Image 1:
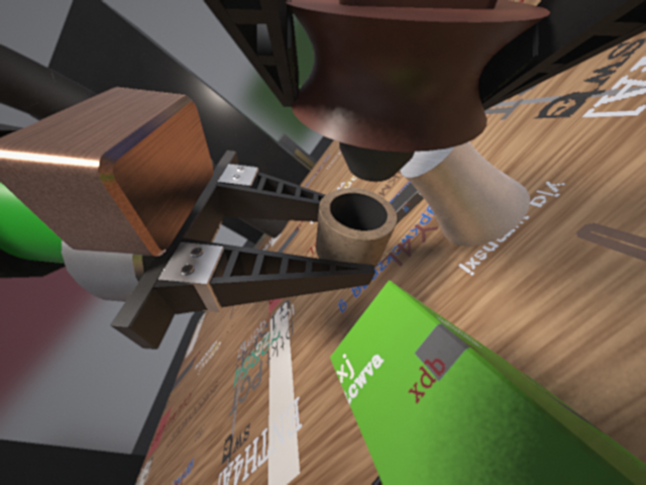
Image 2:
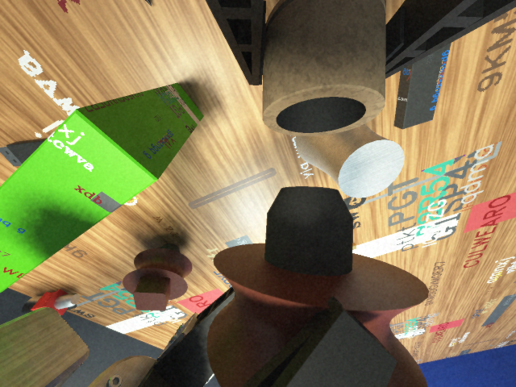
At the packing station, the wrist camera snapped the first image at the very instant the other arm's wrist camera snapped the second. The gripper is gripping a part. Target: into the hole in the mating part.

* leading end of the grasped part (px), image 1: [371, 167]
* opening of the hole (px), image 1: [358, 210]
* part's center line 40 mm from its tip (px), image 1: [403, 13]
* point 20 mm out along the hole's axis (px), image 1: [369, 169]
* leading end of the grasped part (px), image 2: [308, 190]
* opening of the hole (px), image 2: [317, 118]
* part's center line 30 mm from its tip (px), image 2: [304, 289]
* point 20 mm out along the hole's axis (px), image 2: [317, 182]
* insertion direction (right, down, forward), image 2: [0.01, -1.00, 0.01]
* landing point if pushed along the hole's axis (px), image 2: [309, 118]
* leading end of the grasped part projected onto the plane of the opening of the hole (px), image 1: [359, 214]

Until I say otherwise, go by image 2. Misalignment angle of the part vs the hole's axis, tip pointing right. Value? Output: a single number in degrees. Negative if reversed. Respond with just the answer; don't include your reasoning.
1

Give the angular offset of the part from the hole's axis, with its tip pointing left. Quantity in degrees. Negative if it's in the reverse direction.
-1

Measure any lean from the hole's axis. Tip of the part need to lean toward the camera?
Yes

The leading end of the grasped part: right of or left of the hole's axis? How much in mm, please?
left, 2.5 mm

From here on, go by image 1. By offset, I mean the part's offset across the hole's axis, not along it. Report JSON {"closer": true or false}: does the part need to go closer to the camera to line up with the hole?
{"closer": false}

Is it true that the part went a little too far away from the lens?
No
